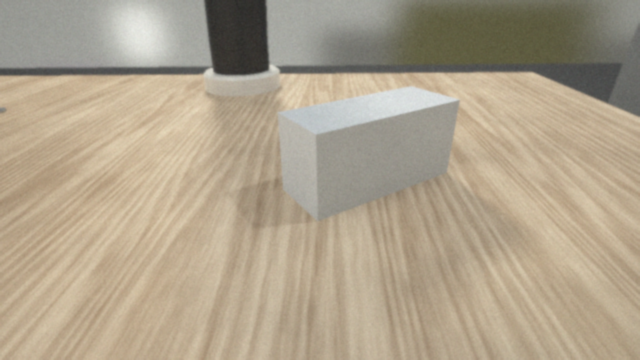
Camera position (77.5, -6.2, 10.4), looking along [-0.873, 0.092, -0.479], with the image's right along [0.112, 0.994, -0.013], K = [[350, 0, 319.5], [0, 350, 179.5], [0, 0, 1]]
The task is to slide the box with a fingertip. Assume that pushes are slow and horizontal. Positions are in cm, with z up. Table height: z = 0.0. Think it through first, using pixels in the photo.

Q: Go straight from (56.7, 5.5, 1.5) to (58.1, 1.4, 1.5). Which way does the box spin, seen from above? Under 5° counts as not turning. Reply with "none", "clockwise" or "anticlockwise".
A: Center of mass: (370, 145)
Path: (461, 137) to (408, 149)
The line of the push goes through the center of mass.
That leaves almost no lever to turn it.
Answer: none
